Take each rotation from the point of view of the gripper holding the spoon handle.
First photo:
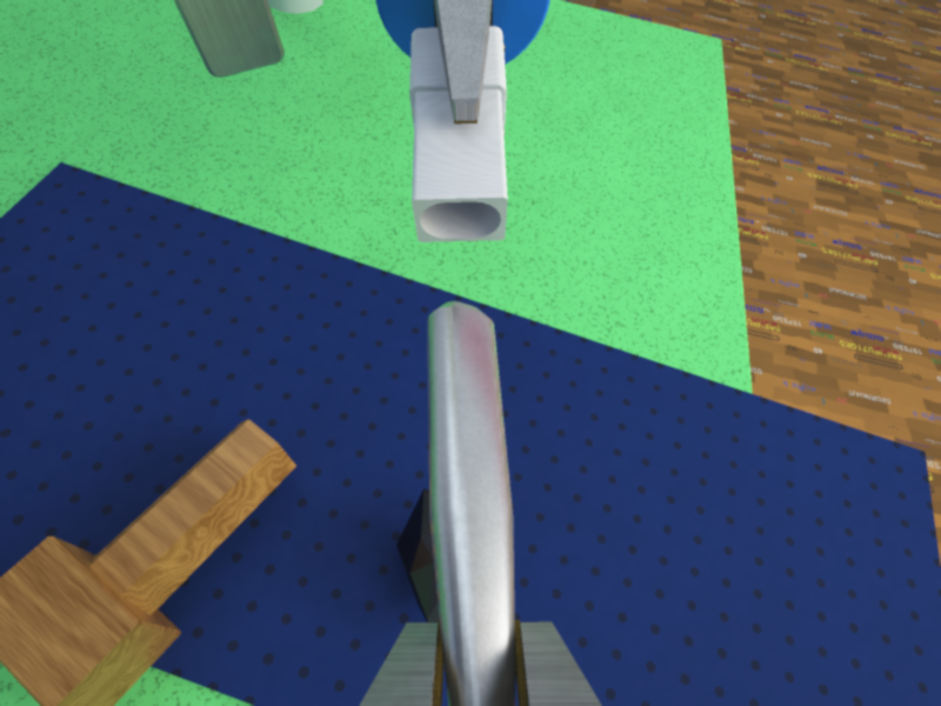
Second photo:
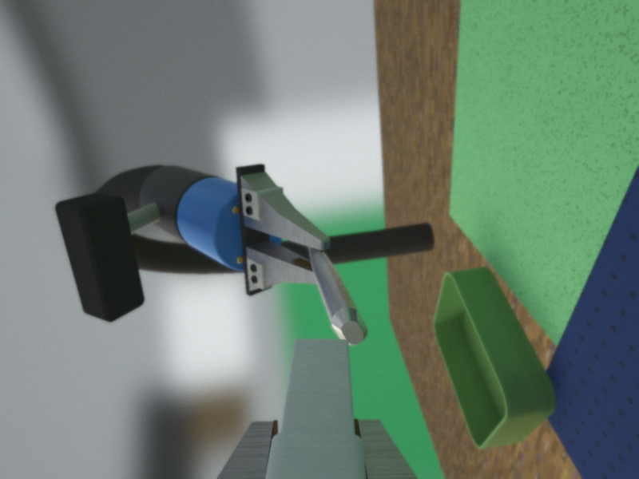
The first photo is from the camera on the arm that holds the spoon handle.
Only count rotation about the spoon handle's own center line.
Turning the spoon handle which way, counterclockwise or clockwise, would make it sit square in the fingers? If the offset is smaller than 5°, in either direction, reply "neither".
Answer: Counterclockwise

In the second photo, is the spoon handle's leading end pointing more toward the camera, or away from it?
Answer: Toward
